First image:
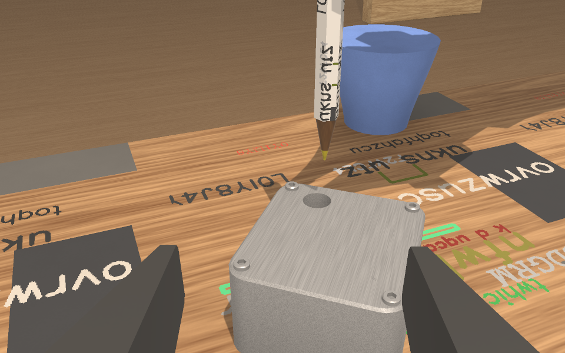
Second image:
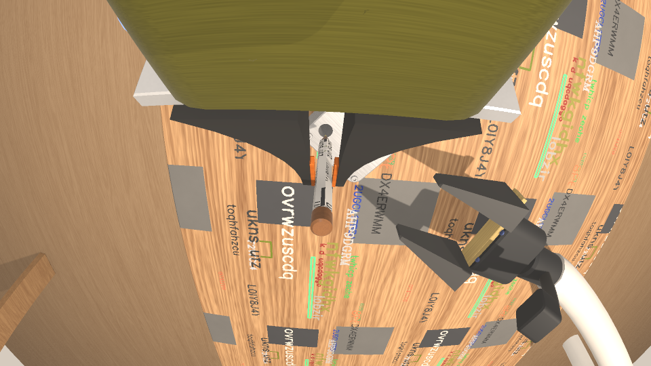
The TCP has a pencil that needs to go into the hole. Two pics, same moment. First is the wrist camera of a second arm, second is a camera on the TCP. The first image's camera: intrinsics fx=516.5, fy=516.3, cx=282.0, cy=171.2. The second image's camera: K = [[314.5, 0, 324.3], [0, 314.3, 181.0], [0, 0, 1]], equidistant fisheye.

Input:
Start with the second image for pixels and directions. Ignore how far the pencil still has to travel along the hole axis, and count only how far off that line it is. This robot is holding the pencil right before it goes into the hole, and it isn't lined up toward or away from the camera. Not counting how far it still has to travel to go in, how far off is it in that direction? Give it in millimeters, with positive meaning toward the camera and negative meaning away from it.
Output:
+2.6 mm
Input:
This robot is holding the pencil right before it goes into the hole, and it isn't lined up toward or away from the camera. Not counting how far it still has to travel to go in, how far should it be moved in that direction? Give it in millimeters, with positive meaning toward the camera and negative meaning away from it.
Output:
-2.6 mm
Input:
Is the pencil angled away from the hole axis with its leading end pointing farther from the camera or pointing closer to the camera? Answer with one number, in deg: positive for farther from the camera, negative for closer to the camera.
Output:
0.0
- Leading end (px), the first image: (324, 159)
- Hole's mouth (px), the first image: (316, 200)
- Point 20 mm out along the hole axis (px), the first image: (318, 156)
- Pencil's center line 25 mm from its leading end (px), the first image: (326, 99)
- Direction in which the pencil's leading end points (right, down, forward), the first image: [0.00, 0.87, 0.49]
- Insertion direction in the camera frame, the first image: [0.00, 0.87, 0.49]
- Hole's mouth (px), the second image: (325, 130)
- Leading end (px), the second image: (325, 135)
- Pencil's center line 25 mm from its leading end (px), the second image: (324, 148)
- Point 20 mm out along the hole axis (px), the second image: (325, 139)
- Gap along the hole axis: 18.2 mm
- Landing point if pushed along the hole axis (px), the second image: (325, 127)
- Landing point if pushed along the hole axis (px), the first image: (322, 199)
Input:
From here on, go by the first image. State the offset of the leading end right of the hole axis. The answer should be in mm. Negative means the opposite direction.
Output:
2.3
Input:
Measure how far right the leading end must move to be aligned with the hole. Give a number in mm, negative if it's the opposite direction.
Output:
-2.3
